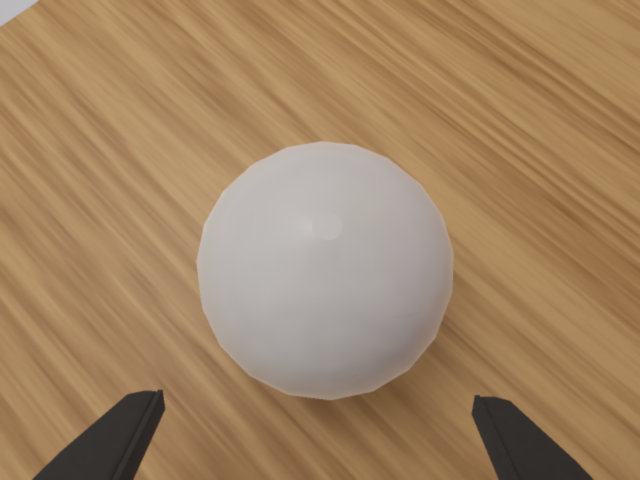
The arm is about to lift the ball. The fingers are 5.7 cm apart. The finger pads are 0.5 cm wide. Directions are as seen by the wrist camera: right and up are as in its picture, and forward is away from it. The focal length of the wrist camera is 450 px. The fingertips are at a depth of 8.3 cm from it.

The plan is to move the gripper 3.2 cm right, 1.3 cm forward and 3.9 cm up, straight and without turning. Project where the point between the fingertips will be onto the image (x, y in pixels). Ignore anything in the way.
[469, 198]

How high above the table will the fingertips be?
3.9 cm

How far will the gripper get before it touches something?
About 1.6 cm
